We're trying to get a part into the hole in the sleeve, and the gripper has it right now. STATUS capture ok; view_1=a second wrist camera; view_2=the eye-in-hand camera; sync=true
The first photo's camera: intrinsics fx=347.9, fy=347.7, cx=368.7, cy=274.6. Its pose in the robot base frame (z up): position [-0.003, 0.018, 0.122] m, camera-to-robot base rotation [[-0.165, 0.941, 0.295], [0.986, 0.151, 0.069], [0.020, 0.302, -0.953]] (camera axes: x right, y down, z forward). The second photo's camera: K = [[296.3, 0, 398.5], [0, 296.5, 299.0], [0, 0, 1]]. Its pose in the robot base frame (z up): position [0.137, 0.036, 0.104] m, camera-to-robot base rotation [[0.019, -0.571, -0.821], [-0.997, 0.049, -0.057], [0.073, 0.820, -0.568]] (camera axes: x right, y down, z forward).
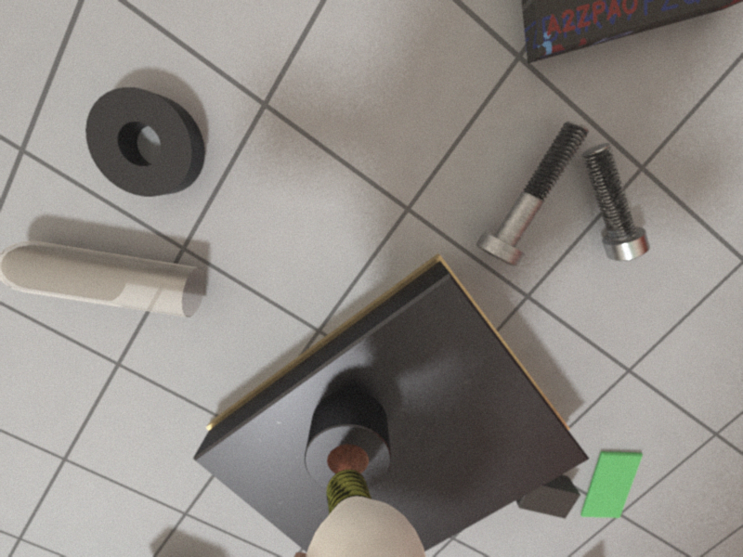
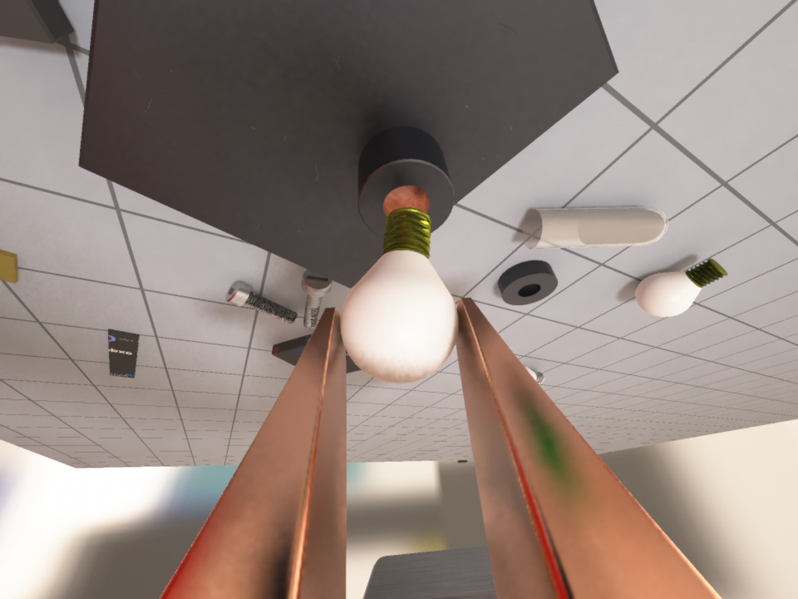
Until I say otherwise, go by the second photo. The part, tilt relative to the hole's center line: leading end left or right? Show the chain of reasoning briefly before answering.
Leading end at [409, 220]
30 mm back along its center line: [398, 334]
If it were straight, that would be at [422, 321]
The difference has a component of 27.4 px left
At about 4.71 px/mm, that's 27.4 / 4.71 = 5.8 mm
Its tail end leans asin(5.8 / 30) = 11° that way, so its leading end points right
Answer: Right

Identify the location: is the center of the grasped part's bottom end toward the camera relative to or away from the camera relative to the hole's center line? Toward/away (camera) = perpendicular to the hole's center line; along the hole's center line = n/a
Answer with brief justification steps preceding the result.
The second photo: leading end at [409, 220], hole at [406, 206]
The first photo: leading end at [346, 487], hole at [347, 461]
Let g be the gap along the axis, d the offset away from the second photo's camera, and s the offset to the right in the second photo
s ≈ 0.2 mm
In the second photo it looks 3.6 mm out along the axis: 0.62 g + 0.79 d = 3.6
In the first photo it looks 6.8 mm out along the axis: 0.72 g - 0.7 d + 0.03 s = 6.8
Solving: g = 7.9 mm, d = -1.6 mm
Answer: Toward

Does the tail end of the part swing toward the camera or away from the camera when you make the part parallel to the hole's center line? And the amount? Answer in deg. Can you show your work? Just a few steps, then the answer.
If it were straight, the part would be seen about 41° from end-on
It's seen about 55° from end-on
Its tail end leans 55 - 41 = 14° away from the camera, so its leading end points toward the camera
Answer: Toward, 14 degrees

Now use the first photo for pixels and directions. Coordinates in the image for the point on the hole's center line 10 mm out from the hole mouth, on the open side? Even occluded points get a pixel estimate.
[346, 489]

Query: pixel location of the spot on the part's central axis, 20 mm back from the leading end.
[359, 544]

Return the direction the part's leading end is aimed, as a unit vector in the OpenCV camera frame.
[-0.22, -0.07, 0.97]

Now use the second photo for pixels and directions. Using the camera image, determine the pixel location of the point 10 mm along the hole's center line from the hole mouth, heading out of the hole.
[409, 231]

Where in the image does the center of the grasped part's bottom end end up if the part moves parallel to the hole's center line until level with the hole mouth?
[406, 201]

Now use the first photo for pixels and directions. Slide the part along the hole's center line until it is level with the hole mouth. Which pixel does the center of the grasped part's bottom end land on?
[347, 465]

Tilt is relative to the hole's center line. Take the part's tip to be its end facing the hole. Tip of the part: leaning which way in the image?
Left
